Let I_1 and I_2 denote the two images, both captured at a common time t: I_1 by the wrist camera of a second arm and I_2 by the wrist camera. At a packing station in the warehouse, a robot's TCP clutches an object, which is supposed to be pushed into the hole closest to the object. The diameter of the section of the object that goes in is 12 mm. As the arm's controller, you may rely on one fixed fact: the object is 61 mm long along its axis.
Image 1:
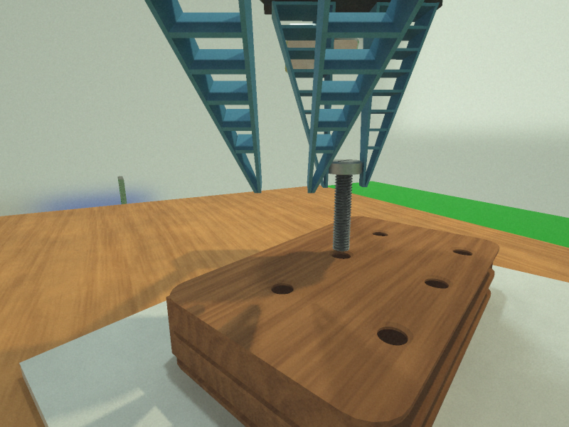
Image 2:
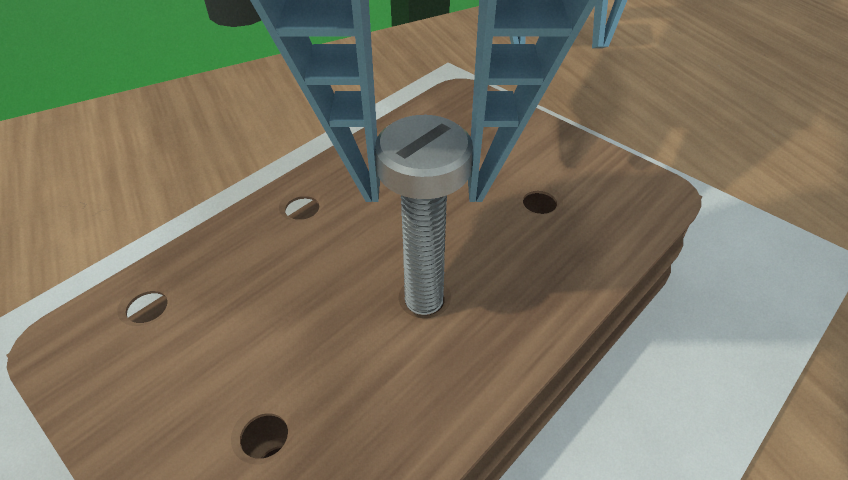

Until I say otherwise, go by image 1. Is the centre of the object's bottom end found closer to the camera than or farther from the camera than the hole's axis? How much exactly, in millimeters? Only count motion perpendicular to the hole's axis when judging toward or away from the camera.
farther, 3.3 mm
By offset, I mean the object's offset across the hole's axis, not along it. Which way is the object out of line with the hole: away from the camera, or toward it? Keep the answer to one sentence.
It is out of line away from the camera.
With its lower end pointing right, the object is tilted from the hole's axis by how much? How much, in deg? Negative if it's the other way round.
+1
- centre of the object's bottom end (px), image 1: x=340, y=249
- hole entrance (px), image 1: x=341, y=254
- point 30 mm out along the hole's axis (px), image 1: x=343, y=212
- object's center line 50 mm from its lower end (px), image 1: x=343, y=177
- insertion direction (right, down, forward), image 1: [0.00, 0.97, 0.25]
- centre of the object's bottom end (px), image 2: x=423, y=300
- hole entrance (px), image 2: x=424, y=296
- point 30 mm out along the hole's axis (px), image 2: x=424, y=230
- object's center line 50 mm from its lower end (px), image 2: x=423, y=177
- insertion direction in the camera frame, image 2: [0.01, 0.69, 0.73]
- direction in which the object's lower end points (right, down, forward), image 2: [0.00, 0.68, 0.73]
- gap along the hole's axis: 2.5 mm
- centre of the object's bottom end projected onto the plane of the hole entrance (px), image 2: x=424, y=305
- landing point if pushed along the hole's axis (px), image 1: x=340, y=252
